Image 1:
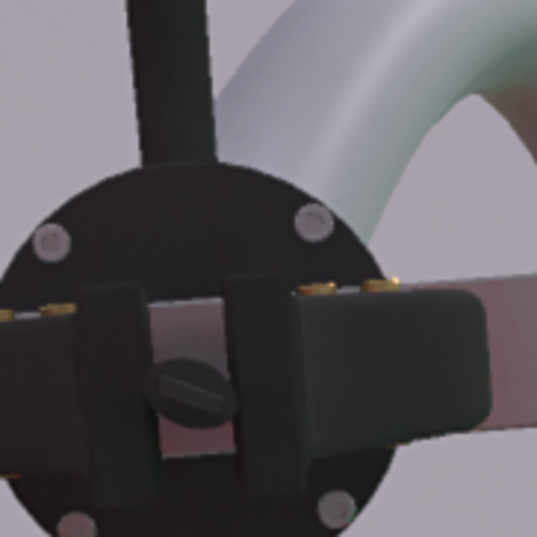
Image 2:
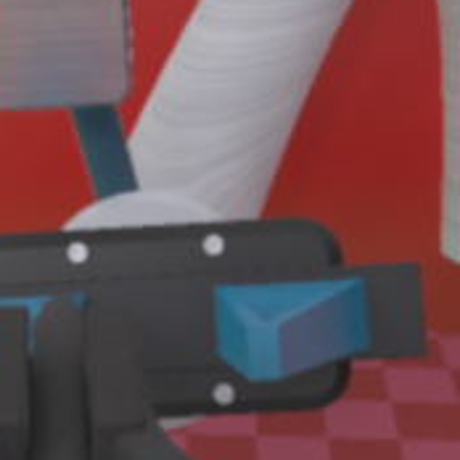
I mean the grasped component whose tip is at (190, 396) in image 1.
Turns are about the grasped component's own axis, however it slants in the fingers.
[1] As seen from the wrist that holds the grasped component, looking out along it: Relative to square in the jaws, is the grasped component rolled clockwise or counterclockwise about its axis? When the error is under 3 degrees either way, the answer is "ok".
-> counterclockwise
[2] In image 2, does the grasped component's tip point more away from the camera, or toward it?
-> away
